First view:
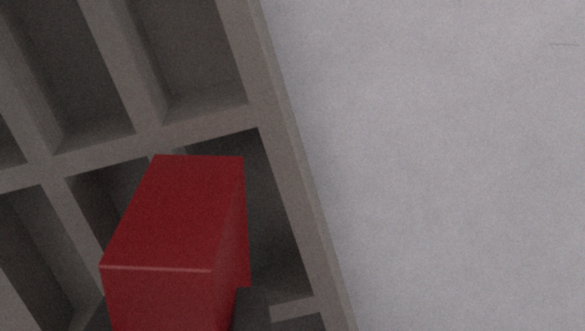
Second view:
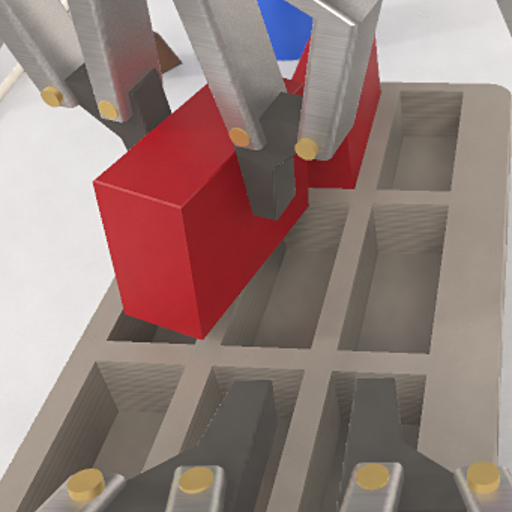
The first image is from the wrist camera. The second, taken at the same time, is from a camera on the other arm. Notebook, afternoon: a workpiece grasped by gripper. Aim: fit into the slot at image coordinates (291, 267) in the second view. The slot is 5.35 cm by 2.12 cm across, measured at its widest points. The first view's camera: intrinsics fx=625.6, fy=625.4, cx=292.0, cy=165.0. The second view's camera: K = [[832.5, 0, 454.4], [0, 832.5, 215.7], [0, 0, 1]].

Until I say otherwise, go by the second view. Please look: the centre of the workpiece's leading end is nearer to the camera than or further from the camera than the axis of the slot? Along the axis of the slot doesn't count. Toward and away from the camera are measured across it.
Further

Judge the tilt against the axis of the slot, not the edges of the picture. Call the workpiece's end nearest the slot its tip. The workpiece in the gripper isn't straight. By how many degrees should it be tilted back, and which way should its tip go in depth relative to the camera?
2°, tip toward the camera

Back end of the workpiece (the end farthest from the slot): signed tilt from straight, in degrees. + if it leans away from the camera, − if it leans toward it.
-2°

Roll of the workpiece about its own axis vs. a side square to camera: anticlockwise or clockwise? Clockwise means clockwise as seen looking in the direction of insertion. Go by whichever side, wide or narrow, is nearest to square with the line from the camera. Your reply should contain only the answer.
Clockwise

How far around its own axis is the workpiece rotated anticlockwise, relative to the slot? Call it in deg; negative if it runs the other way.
-15

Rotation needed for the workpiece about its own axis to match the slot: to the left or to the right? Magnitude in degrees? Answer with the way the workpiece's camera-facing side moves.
Right, 15°

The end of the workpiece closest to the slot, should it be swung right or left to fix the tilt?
It should be swung right.

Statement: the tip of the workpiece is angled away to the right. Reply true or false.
false
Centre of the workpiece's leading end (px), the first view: (208, 244)
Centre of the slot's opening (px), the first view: (147, 253)
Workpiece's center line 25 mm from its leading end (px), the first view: (186, 317)
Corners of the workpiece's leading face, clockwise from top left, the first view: (155, 153), (243, 155), (253, 322), (179, 318)
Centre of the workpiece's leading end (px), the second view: (224, 256)
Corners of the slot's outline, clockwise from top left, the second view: (276, 200), (351, 202), (310, 349), (220, 345)
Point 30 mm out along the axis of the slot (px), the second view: (271, 172)
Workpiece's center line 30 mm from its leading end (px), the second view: (212, 161)
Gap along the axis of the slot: 2.9 mm
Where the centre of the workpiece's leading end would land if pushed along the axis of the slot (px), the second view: (226, 265)
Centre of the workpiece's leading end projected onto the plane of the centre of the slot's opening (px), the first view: (209, 237)

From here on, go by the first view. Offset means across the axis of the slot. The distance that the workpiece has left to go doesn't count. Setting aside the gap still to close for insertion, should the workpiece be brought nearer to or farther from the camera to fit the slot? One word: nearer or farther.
farther

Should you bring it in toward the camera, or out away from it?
Out away from it
